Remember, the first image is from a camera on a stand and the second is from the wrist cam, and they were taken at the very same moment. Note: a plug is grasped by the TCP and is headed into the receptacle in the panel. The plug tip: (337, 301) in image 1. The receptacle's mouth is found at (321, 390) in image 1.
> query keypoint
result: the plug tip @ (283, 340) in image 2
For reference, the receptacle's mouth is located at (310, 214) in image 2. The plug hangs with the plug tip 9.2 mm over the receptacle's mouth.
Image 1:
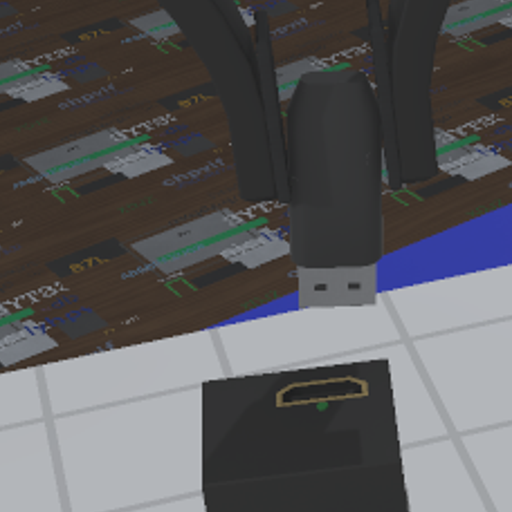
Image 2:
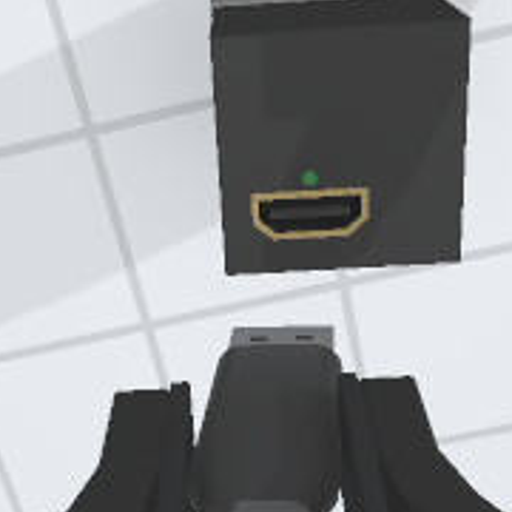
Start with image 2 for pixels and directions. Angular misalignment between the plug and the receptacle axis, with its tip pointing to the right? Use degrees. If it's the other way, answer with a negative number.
6

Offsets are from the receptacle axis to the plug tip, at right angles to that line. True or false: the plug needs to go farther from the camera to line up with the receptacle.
False

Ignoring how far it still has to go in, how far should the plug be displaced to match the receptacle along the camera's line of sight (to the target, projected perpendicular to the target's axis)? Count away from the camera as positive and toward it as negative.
-14 mm
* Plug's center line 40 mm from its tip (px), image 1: (333, 102)
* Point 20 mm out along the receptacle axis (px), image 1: (307, 295)
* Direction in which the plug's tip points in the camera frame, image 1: [0.01, 0.88, 0.47]
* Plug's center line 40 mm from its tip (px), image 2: (261, 496)
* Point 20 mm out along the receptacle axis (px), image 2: (320, 263)
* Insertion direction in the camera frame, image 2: [0.01, -0.48, 0.88]
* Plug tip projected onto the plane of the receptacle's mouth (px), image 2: (281, 314)
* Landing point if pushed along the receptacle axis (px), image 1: (343, 343)
